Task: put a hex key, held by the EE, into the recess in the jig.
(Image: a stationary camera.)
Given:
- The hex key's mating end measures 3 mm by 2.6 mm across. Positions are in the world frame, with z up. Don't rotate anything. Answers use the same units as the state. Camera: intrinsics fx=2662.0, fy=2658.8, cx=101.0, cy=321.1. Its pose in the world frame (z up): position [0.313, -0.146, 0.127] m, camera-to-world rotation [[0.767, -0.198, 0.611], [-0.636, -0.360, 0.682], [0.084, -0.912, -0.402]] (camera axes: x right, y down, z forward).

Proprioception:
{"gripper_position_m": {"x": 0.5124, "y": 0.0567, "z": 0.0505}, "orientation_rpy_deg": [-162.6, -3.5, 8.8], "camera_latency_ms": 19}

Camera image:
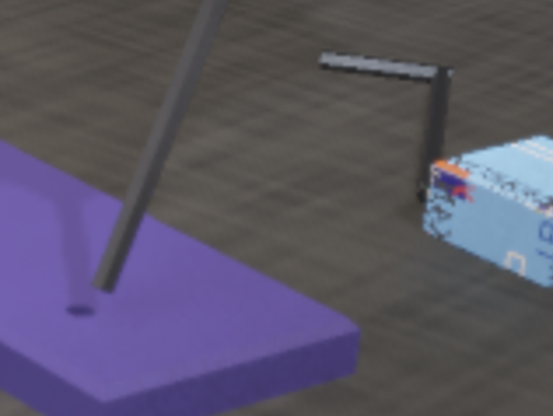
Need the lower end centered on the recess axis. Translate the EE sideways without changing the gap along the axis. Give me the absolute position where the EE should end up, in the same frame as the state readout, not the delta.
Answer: {"x": 0.5128, "y": 0.0604, "z": 0.0505}
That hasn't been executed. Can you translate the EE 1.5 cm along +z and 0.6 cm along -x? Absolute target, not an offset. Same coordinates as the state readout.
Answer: {"x": 0.5064, "y": 0.0567, "z": 0.0655}
